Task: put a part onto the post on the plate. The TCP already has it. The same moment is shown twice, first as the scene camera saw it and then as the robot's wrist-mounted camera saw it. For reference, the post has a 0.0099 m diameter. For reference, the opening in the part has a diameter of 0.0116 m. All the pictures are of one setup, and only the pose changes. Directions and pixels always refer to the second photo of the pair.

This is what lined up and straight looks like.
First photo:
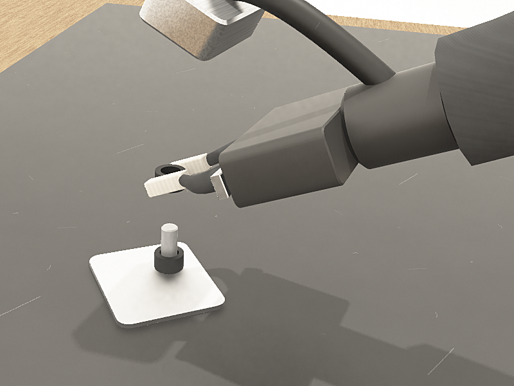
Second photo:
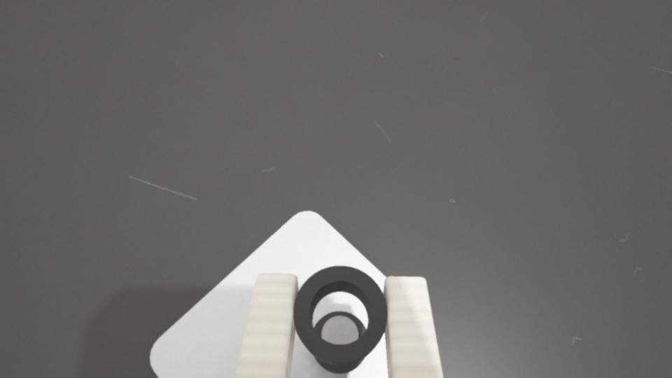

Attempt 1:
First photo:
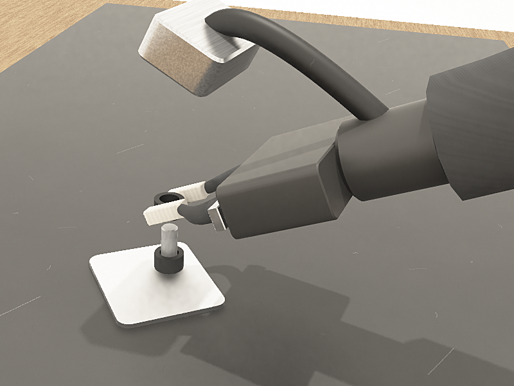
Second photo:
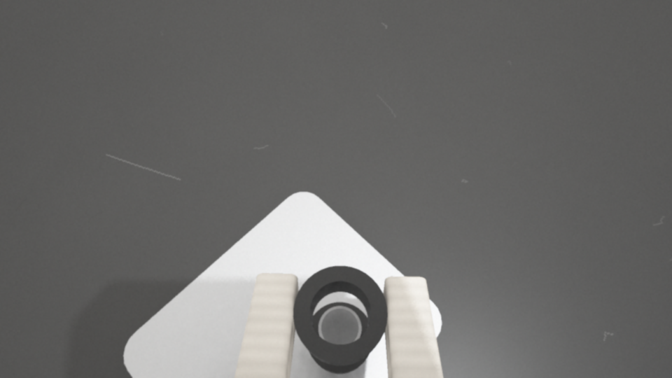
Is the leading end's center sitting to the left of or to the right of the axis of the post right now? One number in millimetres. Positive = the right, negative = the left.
0.0
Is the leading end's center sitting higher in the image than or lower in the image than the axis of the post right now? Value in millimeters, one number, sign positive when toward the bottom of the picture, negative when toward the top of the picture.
-0.6
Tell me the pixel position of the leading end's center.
(340, 319)

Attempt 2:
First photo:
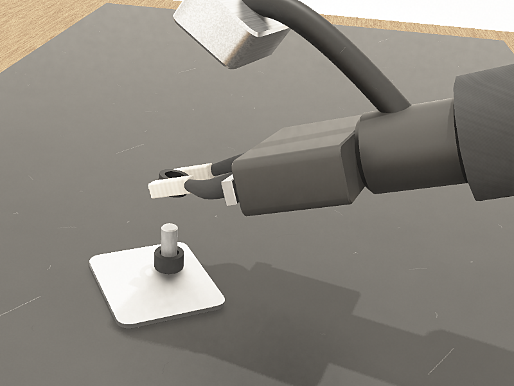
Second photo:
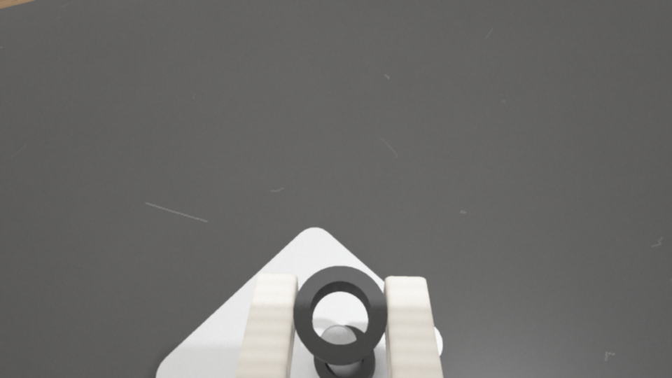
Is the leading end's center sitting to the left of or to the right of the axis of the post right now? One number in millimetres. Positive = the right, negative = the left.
2.9
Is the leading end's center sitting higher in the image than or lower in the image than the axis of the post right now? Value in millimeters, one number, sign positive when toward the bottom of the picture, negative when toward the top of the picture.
-0.3
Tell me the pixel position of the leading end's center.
(340, 319)

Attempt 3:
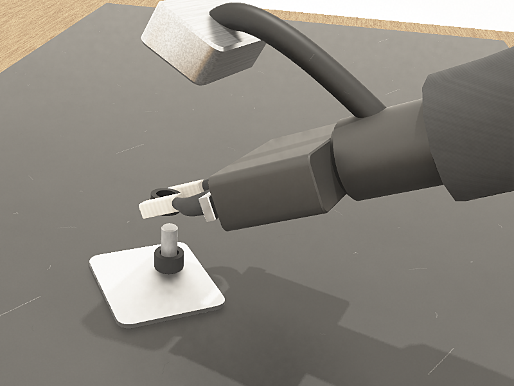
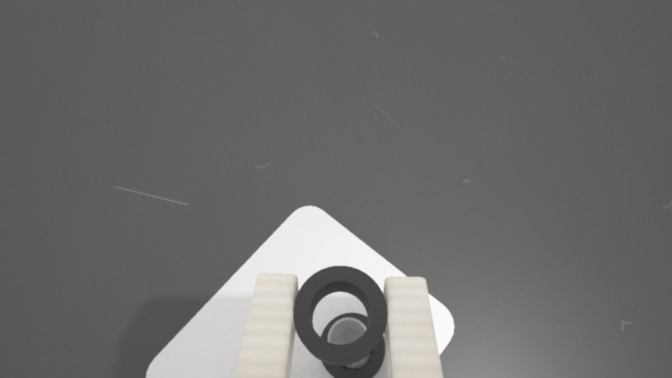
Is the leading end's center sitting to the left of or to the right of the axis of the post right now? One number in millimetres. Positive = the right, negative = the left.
-1.1
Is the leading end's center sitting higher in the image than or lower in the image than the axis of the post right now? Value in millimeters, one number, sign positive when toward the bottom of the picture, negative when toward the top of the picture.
-2.6
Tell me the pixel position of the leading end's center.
(340, 319)

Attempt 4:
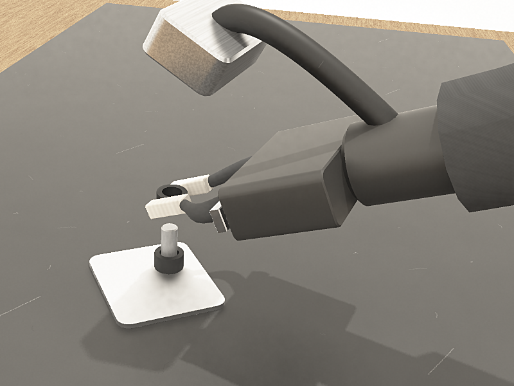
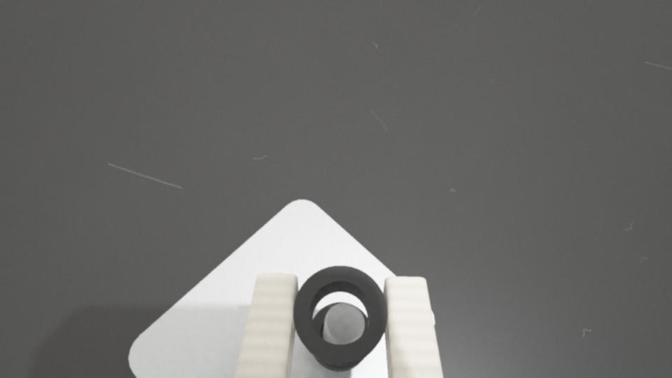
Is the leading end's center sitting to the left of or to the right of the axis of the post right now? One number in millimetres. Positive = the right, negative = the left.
-1.8
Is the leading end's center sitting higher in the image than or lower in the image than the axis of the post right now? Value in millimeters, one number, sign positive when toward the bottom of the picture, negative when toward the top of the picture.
1.9
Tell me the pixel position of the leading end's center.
(340, 319)
